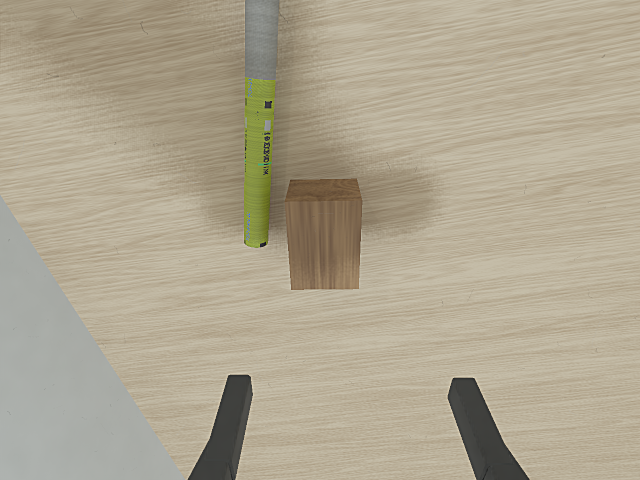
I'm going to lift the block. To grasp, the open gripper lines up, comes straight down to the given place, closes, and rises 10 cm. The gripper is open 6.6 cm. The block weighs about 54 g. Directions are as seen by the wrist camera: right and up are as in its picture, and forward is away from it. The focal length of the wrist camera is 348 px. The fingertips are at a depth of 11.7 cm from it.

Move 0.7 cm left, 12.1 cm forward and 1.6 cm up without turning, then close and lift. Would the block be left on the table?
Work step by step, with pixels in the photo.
Open fingertips: (276, 288) and (373, 289)
Their height above the table: 1.9 cm
Way in: clear.
Between the pads: nothing. They close 0.8 cm to the side of it.
Answer: Yes.

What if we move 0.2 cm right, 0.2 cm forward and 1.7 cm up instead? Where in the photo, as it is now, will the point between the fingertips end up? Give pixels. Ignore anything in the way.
(354, 333)

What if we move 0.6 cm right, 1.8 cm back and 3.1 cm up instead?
(375, 305)
